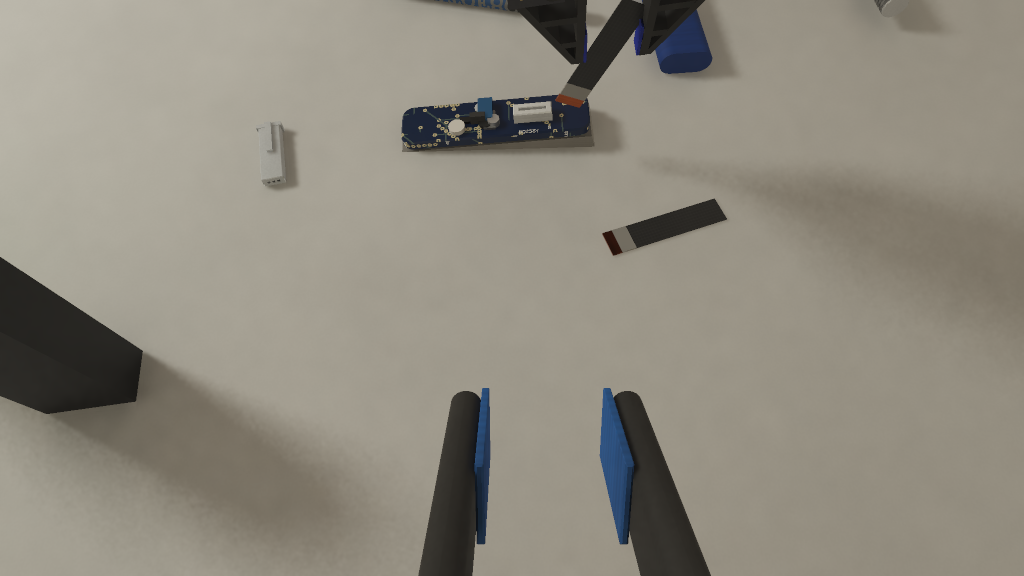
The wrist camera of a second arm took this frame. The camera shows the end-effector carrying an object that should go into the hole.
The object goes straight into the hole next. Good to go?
Not yet. Tilt the object's rear end 28 degrees left, pivoting on its leading end. Move the object 14.2 mm left and 7.9 mm away from the camera. Then push it straight in.
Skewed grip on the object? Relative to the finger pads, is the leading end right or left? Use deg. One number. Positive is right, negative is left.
-29
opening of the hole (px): (532, 107)
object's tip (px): (567, 103)
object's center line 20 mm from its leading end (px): (592, 67)
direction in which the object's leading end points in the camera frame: [-0.39, 0.42, 0.82]
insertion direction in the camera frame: [0.09, 0.45, 0.89]
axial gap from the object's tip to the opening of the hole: 9.2 mm
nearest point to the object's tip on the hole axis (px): (530, 91)
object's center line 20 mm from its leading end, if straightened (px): (566, 64)
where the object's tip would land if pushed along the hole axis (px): (567, 120)
